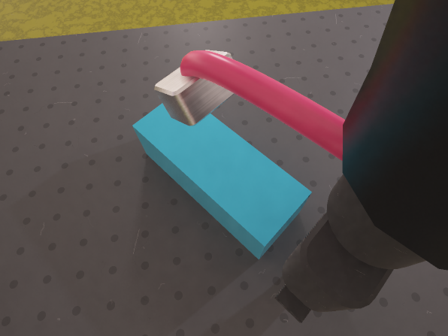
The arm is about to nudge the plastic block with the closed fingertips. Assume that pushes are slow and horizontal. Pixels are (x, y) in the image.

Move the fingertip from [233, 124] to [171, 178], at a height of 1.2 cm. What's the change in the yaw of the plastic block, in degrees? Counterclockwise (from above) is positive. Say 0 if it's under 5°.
51
